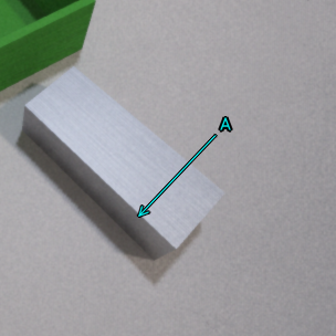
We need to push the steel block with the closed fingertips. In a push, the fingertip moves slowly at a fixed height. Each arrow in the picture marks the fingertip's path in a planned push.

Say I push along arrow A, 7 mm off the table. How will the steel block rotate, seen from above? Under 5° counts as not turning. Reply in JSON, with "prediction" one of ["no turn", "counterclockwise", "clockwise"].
{"prediction": "clockwise"}
